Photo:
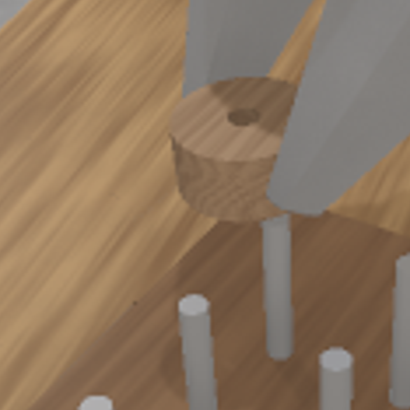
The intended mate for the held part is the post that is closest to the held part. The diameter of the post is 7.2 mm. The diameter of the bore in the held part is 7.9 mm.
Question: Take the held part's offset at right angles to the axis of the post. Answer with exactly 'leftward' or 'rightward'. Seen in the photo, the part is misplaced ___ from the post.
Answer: leftward
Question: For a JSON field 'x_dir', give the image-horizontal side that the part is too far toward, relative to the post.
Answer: left
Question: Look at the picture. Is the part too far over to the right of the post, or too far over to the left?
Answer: left
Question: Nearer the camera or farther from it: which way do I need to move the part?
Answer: Farther from it.
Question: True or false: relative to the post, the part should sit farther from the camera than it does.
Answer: True
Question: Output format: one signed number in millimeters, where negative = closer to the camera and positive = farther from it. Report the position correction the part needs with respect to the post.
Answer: 2
